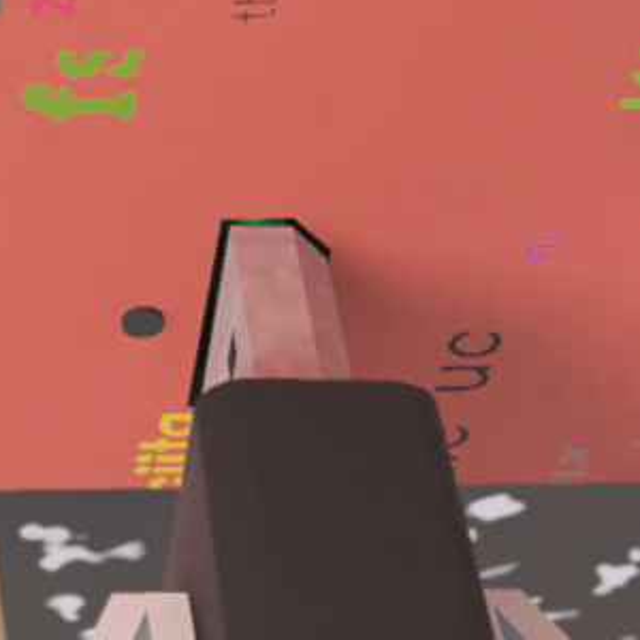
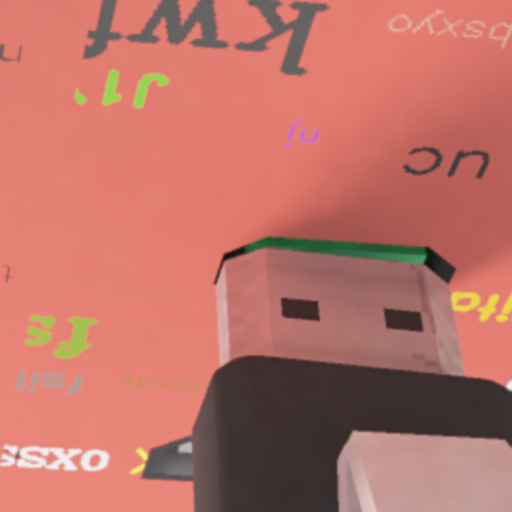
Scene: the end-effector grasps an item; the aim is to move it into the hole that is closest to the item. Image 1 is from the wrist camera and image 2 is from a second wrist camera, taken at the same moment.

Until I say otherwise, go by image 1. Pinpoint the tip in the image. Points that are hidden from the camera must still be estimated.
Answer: (261, 323)

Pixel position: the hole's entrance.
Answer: (258, 317)

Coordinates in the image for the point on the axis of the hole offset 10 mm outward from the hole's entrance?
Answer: (297, 514)

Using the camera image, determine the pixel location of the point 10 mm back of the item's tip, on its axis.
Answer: (294, 515)

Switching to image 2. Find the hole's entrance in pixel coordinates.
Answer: (338, 267)

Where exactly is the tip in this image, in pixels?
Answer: (335, 274)

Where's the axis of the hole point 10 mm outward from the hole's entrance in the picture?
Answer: (365, 414)

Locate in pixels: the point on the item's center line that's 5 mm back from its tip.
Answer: (343, 346)

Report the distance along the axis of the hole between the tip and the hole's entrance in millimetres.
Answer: 0.5 mm

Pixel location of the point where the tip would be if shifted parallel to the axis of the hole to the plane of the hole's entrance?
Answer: (333, 266)

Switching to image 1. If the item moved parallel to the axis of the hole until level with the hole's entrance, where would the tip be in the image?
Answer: (259, 313)

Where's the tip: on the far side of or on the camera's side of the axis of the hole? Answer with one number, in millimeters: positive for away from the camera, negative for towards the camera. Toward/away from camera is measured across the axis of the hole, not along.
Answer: -0.3

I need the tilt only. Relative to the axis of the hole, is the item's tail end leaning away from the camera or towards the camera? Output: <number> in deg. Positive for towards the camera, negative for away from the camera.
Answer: 3.1
